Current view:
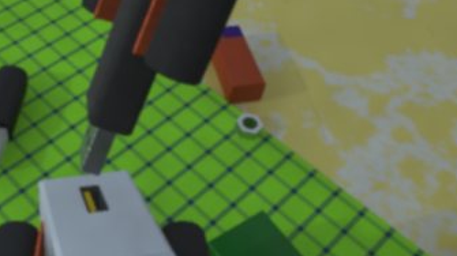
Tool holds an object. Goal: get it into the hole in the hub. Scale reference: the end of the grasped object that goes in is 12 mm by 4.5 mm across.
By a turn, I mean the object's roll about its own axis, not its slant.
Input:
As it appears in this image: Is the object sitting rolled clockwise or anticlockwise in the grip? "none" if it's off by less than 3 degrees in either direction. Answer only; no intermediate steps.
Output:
clockwise

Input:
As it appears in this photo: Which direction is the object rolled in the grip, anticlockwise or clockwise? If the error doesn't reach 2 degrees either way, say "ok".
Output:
clockwise
